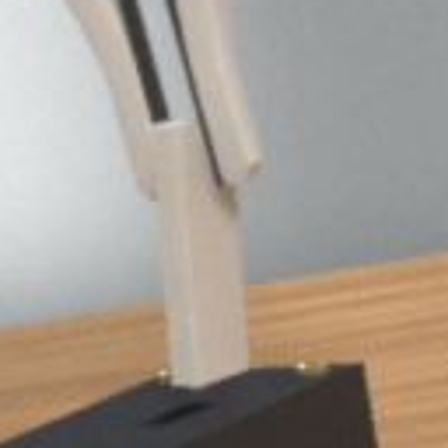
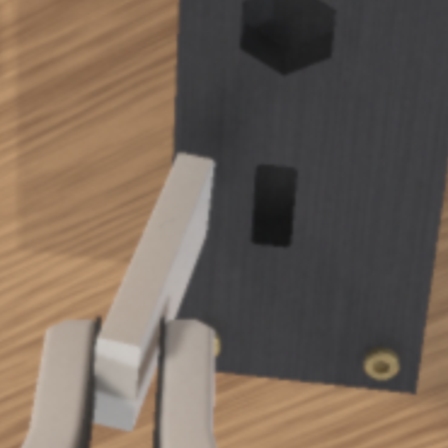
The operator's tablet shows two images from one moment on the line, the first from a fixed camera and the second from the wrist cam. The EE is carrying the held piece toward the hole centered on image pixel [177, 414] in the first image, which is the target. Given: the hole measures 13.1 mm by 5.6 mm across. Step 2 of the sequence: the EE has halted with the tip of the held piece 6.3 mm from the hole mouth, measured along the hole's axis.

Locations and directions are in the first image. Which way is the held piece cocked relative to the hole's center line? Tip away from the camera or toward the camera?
Away

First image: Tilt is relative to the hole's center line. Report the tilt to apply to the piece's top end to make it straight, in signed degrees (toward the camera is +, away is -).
-3°

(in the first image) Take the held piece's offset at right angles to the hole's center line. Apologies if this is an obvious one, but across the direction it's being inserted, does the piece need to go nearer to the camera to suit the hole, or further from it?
further

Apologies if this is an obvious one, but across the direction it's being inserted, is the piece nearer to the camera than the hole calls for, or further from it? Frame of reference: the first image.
nearer

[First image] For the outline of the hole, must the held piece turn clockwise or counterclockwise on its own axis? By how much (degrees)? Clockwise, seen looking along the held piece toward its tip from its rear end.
Counterclockwise, 3°

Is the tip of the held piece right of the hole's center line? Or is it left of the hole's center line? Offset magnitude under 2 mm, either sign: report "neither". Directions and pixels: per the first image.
Right

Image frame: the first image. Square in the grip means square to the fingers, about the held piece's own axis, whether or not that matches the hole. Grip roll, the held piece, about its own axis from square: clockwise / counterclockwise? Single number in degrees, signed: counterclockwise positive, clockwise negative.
-6

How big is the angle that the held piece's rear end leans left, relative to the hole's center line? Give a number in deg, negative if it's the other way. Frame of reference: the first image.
-6

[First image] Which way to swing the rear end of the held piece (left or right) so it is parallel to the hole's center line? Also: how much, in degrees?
Left, 6°
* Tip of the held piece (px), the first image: (211,376)
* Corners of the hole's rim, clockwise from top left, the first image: (135,426), (186,403), (218,402), (167,425)
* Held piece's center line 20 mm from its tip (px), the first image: (200,235)
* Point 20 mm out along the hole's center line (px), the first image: (152,278)
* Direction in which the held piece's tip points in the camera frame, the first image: [0.06, 0.97, 0.24]
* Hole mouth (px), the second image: (273,206)
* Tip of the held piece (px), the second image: (191,195)
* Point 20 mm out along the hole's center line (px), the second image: (260,300)
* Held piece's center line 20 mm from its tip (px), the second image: (152,292)
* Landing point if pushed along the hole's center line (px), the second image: (197,168)
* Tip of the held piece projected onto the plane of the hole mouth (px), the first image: (218,420)
